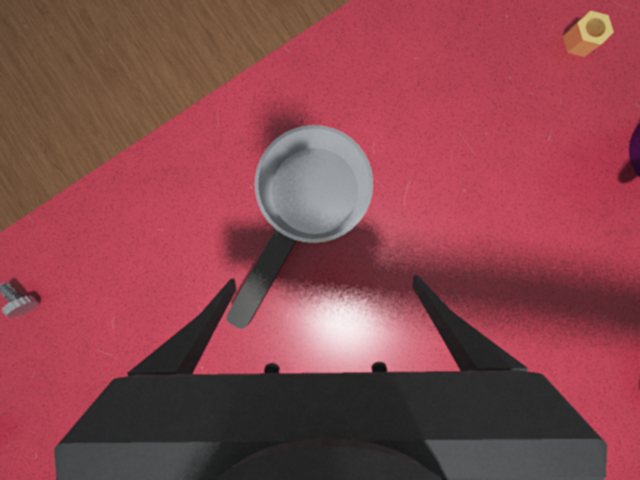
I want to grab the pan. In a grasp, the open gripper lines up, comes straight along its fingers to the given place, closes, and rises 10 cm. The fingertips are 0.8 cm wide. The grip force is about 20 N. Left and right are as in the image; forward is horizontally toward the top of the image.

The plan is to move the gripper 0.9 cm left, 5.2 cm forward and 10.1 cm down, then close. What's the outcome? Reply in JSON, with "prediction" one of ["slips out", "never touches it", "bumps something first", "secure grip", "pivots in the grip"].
{"prediction": "secure grip"}

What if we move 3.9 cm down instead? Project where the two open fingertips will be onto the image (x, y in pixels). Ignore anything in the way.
(254, 276) and (394, 274)

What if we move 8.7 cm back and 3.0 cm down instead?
(248, 402) and (399, 401)
